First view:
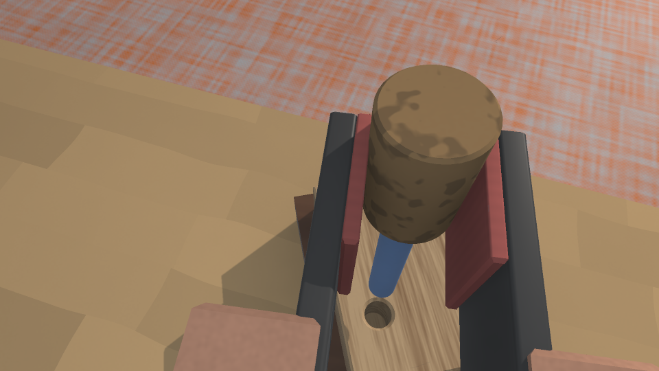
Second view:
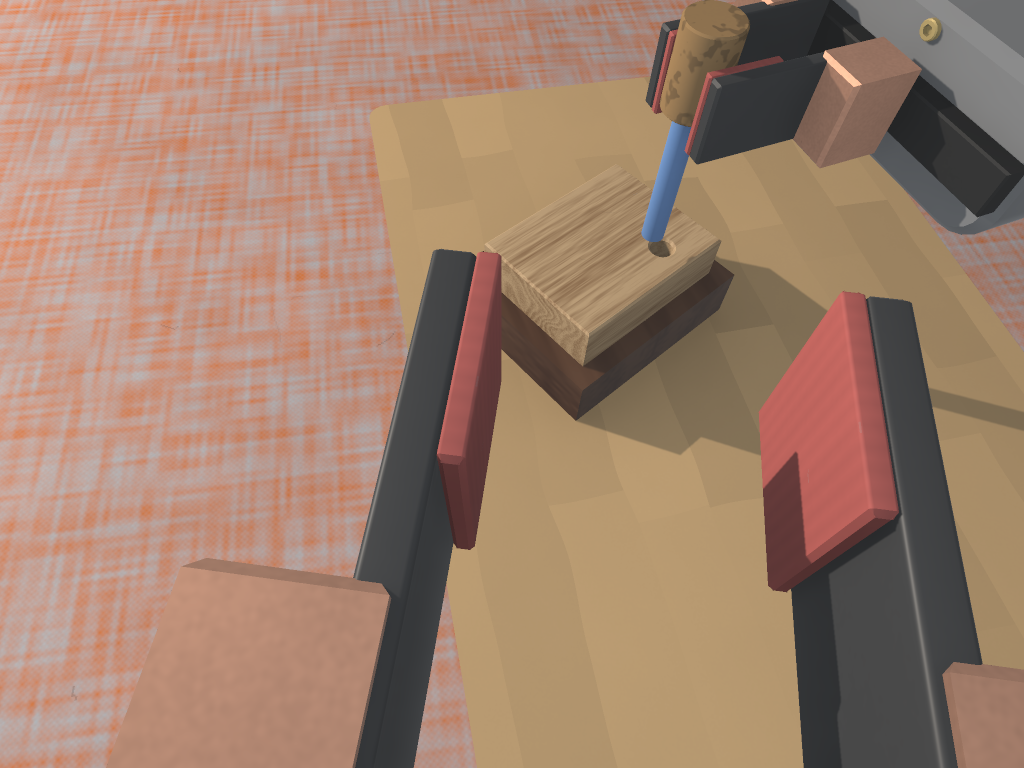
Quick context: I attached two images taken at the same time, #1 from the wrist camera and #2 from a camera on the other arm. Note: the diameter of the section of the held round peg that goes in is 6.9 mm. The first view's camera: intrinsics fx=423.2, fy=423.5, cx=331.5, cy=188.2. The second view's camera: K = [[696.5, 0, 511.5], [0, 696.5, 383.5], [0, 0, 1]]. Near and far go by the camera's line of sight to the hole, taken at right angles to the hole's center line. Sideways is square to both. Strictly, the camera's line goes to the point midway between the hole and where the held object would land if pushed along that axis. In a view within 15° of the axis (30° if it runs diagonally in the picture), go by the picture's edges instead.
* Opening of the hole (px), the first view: (378, 313)
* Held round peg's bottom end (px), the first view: (381, 284)
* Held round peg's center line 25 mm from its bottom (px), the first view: (393, 248)
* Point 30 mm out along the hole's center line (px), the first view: (393, 278)
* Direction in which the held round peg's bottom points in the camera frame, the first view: [0.00, 0.50, 0.86]
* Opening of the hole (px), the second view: (661, 246)
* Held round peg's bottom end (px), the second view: (652, 233)
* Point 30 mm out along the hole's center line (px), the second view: (684, 173)
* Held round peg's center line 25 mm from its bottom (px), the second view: (671, 170)
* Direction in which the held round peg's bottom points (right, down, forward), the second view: [-0.04, 0.52, 0.85]
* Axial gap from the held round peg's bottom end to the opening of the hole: 8.3 mm
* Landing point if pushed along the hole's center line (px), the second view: (647, 252)
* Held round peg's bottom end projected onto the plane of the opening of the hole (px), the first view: (378, 293)
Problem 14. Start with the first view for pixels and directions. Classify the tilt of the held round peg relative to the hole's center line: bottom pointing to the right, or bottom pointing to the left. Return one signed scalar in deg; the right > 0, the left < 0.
1
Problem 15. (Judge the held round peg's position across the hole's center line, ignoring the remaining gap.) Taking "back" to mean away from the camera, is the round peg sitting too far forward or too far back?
too far back
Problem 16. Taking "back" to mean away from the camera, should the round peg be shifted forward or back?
forward
